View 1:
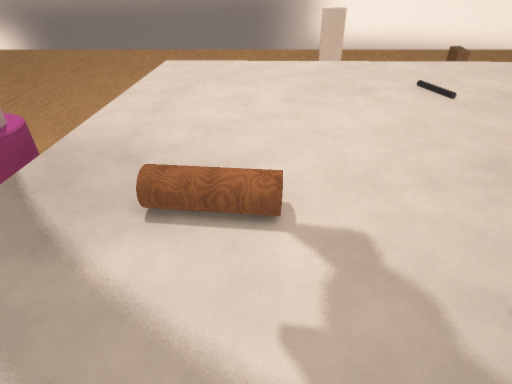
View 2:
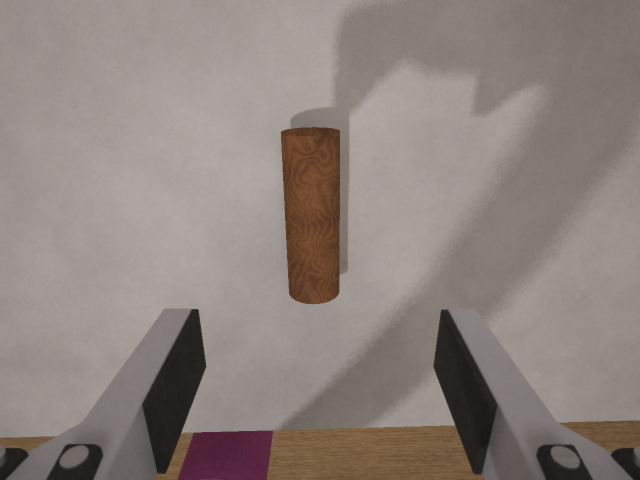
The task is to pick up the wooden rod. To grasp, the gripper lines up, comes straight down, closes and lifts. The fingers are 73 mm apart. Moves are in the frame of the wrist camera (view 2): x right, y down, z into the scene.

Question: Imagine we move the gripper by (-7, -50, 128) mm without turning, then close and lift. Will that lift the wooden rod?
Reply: No

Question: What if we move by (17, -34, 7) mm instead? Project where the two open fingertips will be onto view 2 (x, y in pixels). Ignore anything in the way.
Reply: (261, 229) and (482, 230)

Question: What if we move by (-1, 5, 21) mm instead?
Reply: (216, 337) and (417, 337)

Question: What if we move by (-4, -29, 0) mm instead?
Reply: (189, 246) and (423, 246)

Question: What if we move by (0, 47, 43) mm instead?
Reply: (232, 425) and (406, 425)

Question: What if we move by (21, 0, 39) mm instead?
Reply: (282, 315) and (461, 315)

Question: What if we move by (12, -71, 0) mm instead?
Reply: (241, 111) and (475, 111)

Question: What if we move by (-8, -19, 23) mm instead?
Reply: (200, 272) and (397, 272)

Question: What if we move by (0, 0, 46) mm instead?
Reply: (233, 312) and (405, 312)
